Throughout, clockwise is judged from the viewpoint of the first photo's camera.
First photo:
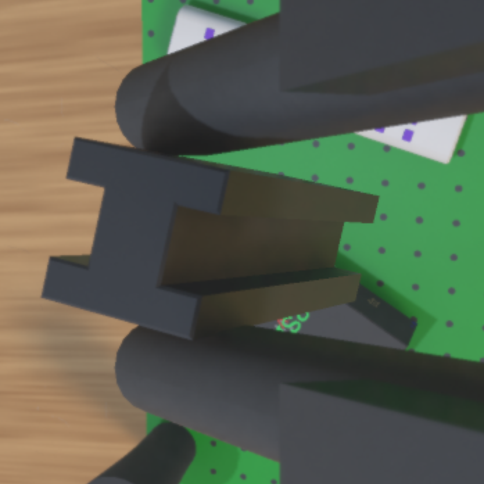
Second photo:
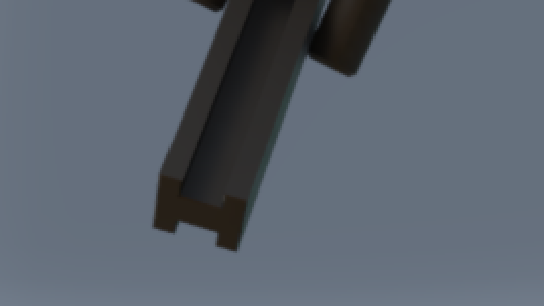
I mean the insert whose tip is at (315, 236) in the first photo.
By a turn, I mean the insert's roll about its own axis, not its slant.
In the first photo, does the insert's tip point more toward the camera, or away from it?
Away

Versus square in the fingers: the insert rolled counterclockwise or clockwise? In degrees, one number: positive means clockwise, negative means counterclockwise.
13

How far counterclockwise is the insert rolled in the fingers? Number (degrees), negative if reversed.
-13
